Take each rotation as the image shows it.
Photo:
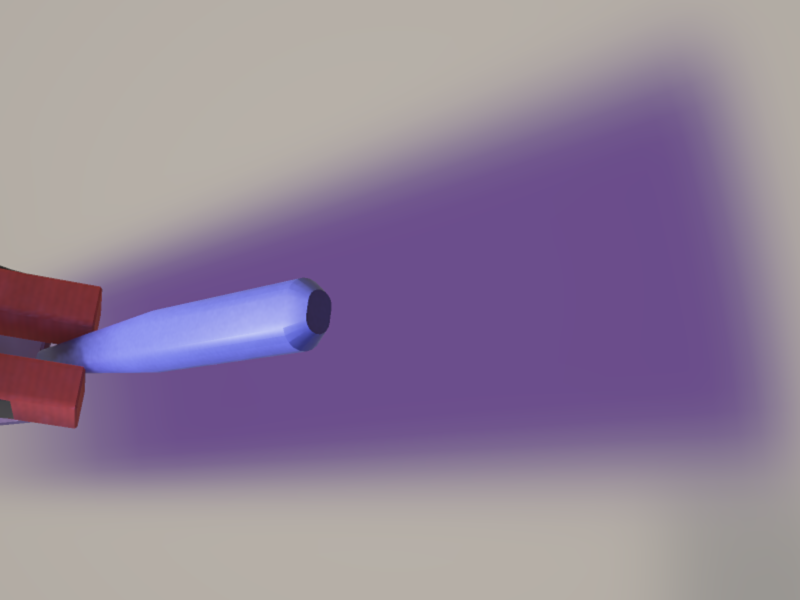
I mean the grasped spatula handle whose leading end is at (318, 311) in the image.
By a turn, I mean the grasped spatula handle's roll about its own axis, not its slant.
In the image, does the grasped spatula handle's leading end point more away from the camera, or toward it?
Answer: Toward

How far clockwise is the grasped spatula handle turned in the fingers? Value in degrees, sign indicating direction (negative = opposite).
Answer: -4
